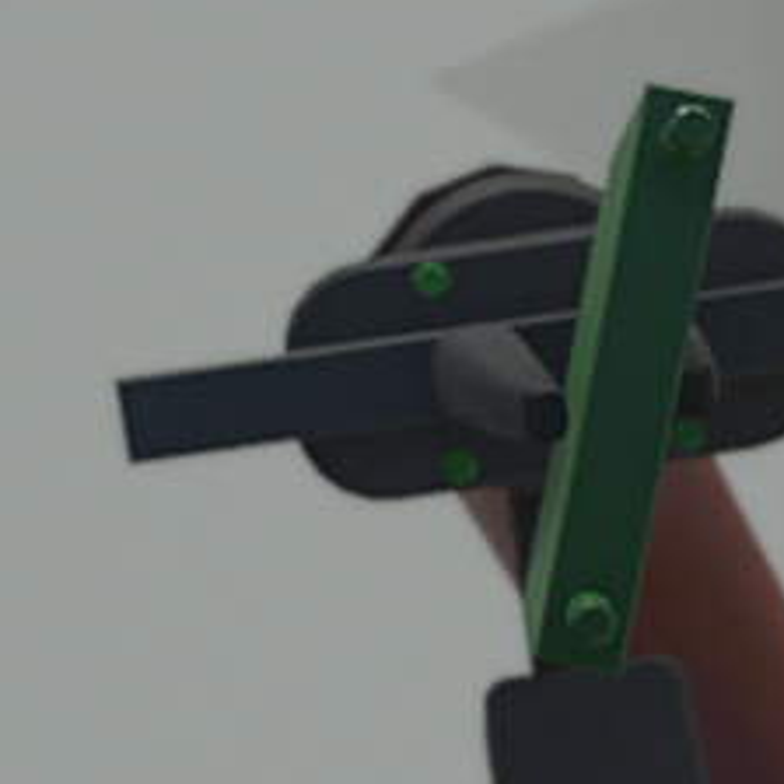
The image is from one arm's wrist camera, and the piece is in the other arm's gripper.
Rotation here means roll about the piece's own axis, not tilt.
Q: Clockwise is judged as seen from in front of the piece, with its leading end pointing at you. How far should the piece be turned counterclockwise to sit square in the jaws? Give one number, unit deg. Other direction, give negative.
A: 19.2

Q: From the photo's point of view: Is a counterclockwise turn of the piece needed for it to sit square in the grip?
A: yes

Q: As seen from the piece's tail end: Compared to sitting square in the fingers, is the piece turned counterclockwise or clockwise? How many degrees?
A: counterclockwise, 19.2°

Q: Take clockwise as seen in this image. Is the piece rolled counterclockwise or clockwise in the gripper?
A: clockwise
